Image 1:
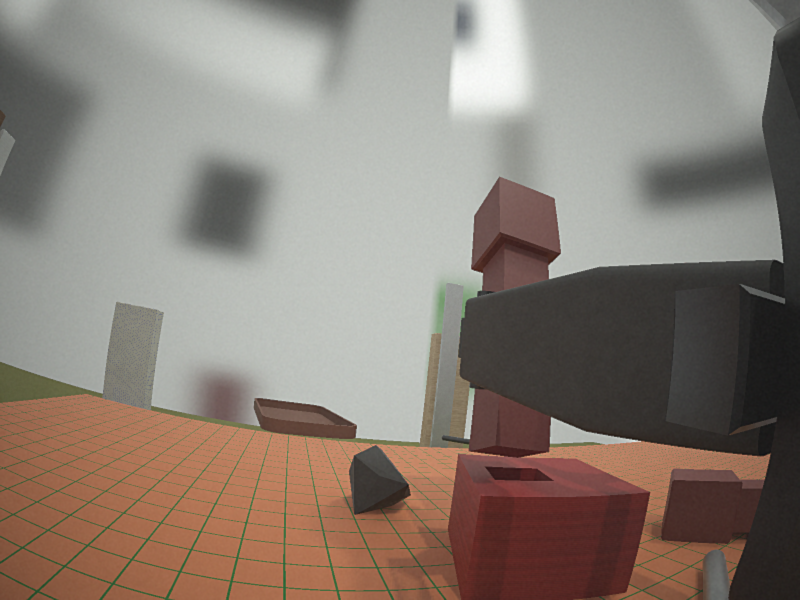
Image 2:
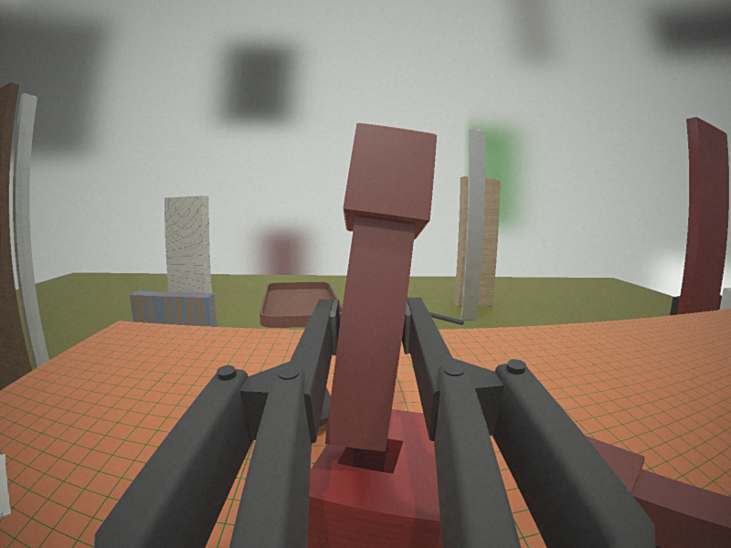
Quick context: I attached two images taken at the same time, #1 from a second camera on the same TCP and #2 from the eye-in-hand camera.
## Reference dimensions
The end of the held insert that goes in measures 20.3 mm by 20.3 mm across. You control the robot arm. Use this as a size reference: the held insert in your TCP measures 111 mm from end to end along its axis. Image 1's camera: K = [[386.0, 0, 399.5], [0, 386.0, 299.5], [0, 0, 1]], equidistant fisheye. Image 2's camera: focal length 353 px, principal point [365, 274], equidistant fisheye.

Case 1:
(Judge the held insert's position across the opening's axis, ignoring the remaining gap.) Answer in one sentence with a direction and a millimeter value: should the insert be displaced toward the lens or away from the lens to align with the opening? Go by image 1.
It should be displaced 4.7 mm away from the lens.
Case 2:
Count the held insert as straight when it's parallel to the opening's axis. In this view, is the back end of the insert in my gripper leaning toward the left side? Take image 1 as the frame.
Yes
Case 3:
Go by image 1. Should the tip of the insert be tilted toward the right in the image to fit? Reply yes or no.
no
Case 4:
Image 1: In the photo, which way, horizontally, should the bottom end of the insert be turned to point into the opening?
Left
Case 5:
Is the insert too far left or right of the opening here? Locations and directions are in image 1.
left
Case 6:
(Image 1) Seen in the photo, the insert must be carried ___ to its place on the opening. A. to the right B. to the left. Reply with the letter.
A
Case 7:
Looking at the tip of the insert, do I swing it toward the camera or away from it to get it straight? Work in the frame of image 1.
Away
